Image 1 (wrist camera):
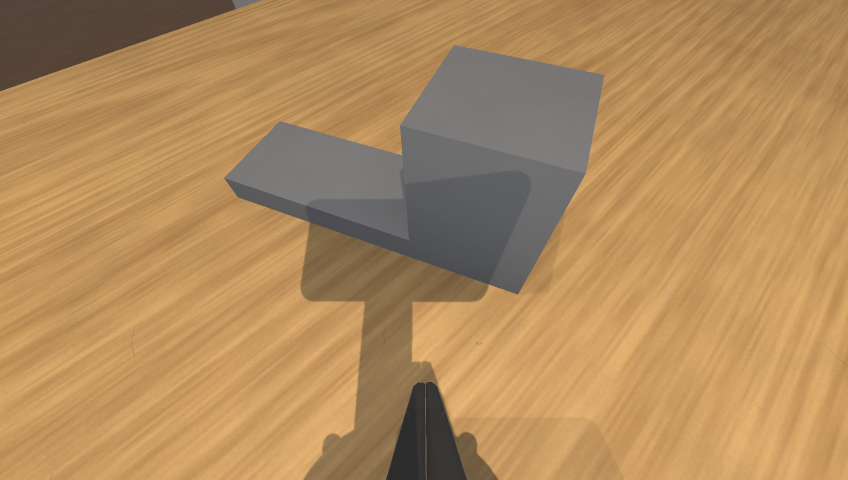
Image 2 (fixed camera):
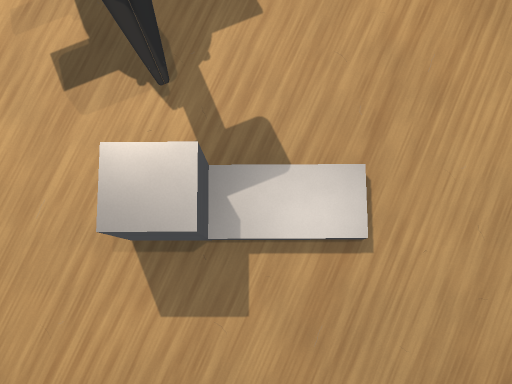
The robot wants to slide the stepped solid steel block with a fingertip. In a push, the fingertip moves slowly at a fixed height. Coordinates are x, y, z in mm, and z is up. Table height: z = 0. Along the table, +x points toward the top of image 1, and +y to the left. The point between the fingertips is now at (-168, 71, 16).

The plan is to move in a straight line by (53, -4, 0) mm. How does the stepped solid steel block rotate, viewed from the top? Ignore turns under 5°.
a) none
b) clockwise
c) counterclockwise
a

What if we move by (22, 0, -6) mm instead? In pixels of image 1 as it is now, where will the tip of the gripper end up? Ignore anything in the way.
(425, 317)

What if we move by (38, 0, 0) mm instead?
(425, 264)

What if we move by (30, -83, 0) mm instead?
(684, 286)

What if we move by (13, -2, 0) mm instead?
(432, 339)

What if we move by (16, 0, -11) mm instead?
(425, 340)
